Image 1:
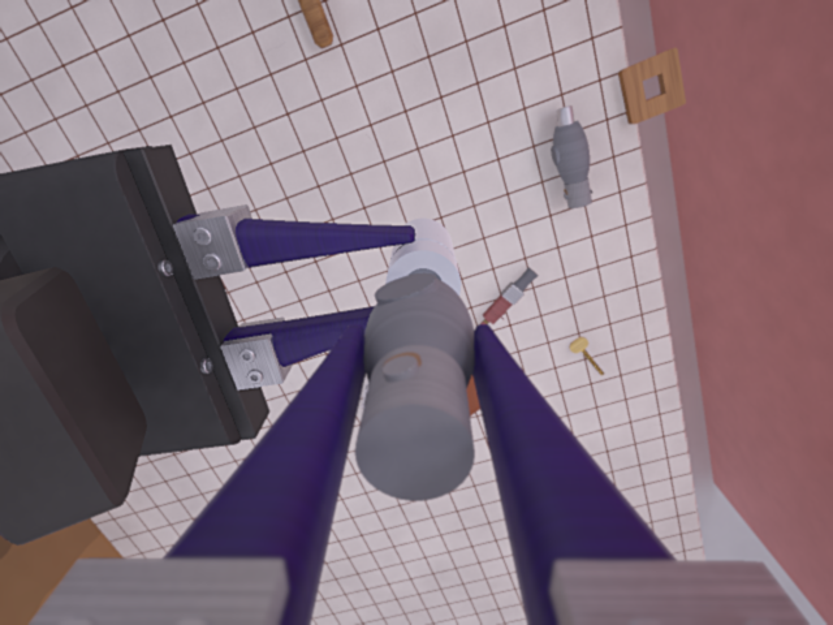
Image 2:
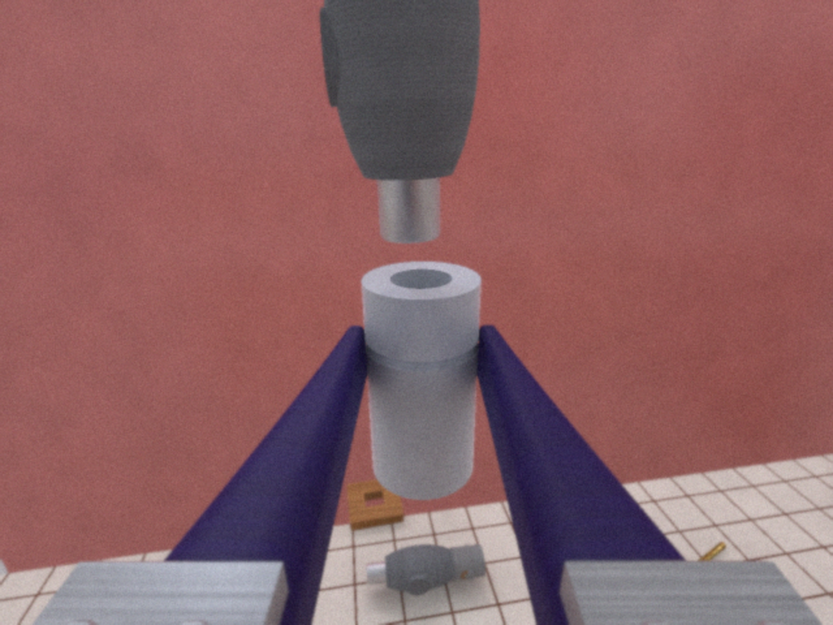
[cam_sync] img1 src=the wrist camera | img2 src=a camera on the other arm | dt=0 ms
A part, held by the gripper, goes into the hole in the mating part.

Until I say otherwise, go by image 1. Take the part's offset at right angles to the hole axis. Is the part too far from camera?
No

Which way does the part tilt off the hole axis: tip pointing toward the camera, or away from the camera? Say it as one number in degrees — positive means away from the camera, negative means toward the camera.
+1

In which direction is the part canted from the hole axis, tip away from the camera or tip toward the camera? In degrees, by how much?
1° away

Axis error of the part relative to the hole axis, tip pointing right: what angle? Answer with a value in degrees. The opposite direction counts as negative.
+1
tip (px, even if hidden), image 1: [422, 291]
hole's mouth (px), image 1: [423, 287]
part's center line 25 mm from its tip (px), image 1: [420, 330]
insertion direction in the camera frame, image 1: [0.01, -0.40, 0.92]
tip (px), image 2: [410, 235]
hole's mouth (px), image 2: [421, 278]
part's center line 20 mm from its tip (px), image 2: [405, 112]
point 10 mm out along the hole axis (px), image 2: [420, 223]
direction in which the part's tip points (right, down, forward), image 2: [0.03, 0.92, 0.40]
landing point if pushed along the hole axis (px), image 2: [411, 278]
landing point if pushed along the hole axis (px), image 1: [422, 281]

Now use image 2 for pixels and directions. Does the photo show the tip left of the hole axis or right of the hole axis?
left

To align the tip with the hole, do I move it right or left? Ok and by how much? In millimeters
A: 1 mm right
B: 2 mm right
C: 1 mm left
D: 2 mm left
B
